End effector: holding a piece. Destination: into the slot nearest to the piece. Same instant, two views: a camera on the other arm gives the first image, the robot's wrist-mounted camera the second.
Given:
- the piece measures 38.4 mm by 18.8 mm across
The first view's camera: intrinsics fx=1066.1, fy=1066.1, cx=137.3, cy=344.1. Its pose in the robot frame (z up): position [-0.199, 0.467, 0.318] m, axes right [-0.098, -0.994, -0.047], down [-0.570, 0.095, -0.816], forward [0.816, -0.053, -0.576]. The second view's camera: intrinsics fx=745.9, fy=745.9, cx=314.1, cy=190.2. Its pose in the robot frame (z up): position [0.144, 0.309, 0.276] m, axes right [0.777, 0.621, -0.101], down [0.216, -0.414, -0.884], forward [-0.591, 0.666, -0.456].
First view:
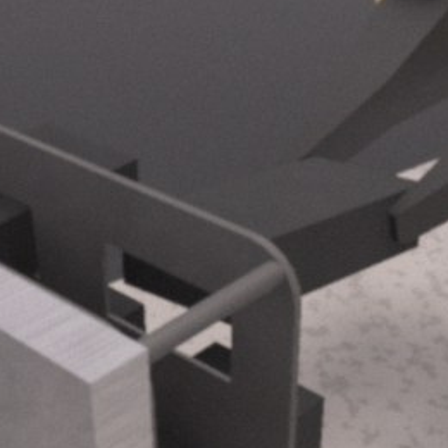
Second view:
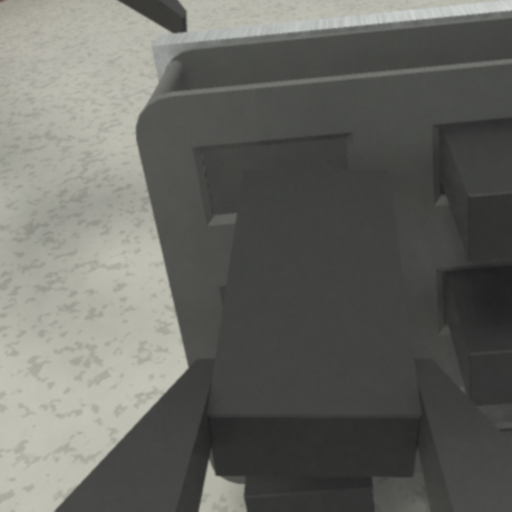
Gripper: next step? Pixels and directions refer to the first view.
Swing the piece's tail end 7 deg toward the top of the picture and 5 deg to the near side, pivoting on its leading end. Twist it 6 deg counterclockwise, as seen from its tail end. Move the piece 7.1 mm toward the bottom of the picture and 8.4 mm to the near side. Then push it straight in.

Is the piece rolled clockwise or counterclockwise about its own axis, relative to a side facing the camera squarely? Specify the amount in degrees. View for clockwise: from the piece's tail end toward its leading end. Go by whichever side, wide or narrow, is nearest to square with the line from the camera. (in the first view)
29 deg counterclockwise
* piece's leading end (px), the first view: [173, 269]
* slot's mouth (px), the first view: [171, 304]
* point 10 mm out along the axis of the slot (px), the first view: [201, 287]
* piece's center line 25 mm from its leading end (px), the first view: [242, 244]
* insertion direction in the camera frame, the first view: [-0.72, 0.43, -0.55]
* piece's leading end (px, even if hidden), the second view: [316, 197]
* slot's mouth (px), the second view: [277, 180]
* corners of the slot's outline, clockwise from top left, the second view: [200, 153], [346, 139], [352, 207], [212, 219]
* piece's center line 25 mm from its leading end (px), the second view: [315, 257]
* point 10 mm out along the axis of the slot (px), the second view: [276, 196]
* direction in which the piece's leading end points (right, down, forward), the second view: [0.01, -0.58, 0.81]
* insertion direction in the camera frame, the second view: [0.00, -0.46, 0.89]
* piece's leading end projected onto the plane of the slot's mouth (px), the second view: [316, 177]
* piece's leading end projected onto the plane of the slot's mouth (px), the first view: [138, 289]
